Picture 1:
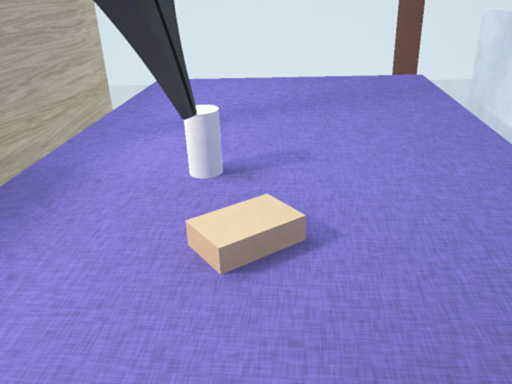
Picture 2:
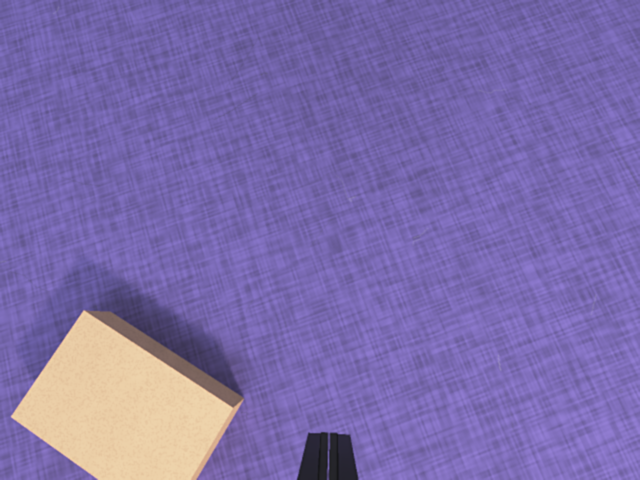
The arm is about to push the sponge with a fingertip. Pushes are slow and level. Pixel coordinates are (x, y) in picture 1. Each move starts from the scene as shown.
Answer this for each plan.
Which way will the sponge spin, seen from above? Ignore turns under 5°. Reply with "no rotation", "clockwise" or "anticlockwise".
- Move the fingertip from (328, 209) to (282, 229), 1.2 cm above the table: clockwise
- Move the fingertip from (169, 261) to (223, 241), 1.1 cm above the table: no rotation
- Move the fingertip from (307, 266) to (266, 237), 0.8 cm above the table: anticlockwise
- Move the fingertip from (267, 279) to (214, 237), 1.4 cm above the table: clockwise
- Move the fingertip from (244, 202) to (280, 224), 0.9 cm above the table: clockwise
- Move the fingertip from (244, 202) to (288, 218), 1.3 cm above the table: clockwise
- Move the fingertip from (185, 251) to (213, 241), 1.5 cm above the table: no rotation
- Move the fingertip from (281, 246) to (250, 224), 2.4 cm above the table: no rotation
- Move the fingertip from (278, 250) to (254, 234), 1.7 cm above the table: no rotation
